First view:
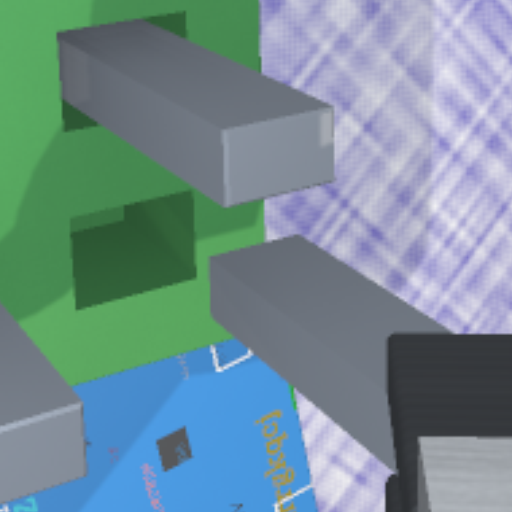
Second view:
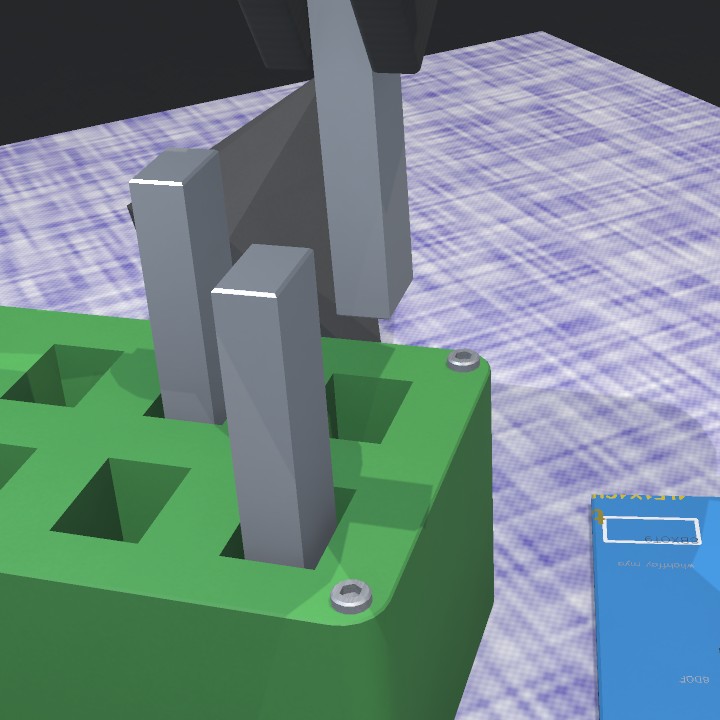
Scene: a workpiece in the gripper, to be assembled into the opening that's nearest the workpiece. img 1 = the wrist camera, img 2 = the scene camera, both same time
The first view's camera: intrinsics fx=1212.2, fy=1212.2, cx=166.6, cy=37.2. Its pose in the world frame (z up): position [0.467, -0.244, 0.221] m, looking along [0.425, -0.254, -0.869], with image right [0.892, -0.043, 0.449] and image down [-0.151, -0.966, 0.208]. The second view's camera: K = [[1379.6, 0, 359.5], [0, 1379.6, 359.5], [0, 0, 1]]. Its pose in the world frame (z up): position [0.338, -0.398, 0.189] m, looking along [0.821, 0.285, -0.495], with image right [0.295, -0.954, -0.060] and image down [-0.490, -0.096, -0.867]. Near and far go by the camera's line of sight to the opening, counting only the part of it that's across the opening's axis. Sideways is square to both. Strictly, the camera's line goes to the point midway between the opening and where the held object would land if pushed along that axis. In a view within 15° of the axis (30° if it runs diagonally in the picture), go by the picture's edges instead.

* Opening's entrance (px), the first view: (135,249)
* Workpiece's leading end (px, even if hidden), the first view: (253,274)
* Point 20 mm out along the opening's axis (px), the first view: (193,298)
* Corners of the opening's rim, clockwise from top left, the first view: (69,217), (192,189), (196,278), (75,310)
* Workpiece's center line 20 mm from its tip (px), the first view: (325,326)
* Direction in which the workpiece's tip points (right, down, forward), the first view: [-0.44, -0.20, 0.88]
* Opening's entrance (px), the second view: (355,407)
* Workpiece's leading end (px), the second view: (376,298)
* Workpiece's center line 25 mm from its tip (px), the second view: (366,172)
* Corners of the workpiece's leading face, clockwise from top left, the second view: (364,278), (410,281), (388,319), (340,315)
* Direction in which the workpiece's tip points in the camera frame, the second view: [0.07, 0.86, 0.50]
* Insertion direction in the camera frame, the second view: [0.06, 0.87, 0.50]
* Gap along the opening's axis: 16.0 mm
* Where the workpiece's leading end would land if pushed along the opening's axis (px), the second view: (380,373)
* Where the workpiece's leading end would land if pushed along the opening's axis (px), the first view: (204,237)
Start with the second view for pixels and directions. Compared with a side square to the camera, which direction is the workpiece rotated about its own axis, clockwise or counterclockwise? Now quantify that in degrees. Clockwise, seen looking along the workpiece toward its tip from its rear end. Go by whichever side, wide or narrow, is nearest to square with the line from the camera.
Clockwise, 19°
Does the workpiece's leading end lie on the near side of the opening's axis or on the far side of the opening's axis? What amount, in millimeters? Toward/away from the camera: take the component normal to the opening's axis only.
Far side, 11.6 mm
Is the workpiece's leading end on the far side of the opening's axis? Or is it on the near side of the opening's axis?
Far side
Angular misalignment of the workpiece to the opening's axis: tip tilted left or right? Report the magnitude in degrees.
Right, 1°
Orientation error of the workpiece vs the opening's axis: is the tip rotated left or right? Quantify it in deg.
Right, 1°
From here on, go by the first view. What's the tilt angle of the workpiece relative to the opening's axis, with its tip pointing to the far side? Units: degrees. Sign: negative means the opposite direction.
1
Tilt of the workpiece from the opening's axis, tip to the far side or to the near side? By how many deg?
Far side, 1°
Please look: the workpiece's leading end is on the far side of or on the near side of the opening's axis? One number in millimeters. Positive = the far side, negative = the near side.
9.5
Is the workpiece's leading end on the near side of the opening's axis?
No
